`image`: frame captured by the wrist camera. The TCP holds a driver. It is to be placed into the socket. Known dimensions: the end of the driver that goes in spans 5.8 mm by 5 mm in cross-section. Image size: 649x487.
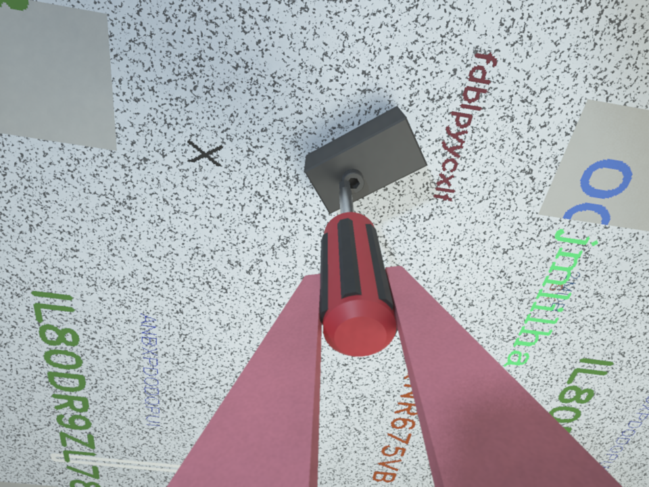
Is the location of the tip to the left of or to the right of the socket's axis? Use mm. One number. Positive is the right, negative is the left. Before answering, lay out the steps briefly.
Tip at [344, 184], socket at [353, 183]
Gap along the axis ≈ 0.2 mm
Pushed straight in, it lands at [344, 184]
Its miss has a component of 9.0 px to the left
Scale that way ≈ 2.08 px/mm
Offset = 9.0 / 2.08 = 4.3 mm
Final answer: -4.3

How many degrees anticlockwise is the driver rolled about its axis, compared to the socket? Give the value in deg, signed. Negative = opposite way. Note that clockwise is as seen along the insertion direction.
-22

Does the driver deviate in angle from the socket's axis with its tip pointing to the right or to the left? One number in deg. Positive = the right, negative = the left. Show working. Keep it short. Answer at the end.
Tip at [344, 184]
50 mm back along its center line: [349, 233]
If it were straight, that would be at [350, 230]
The difference has a component of 0.9 px to the left
At about 2.65 px/mm, that's 0.9 / 2.65 = 0.3 mm
Its back end leans asin(0.3 / 50) = 0° that way
Final answer: 0

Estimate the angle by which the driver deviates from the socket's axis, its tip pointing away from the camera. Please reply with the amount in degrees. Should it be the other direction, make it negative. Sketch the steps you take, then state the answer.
If it were straight, the driver would be seen about 20° from end-on
It's seen about 22° from end-on
Its back end leans 22 - 20 = 2° further from the camera, so its tip points nearer to the camera
Final answer: -2
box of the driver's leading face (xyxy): [339, 179, 349, 190]
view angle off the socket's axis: 20°
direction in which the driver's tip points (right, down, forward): [-0.01, -0.49, 0.87]
